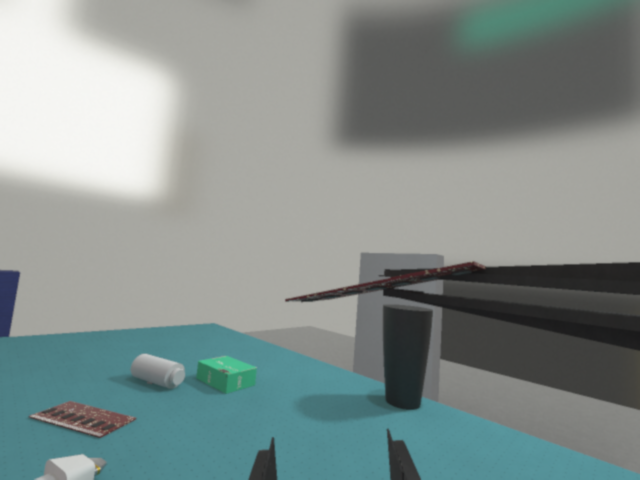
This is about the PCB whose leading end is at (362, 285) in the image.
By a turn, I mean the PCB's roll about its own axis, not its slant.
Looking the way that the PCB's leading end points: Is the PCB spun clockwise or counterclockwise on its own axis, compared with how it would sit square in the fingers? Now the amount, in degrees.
Clockwise, 15°

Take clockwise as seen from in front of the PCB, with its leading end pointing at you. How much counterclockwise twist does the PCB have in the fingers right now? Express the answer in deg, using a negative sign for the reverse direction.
15

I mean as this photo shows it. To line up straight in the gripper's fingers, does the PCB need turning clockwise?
Yes
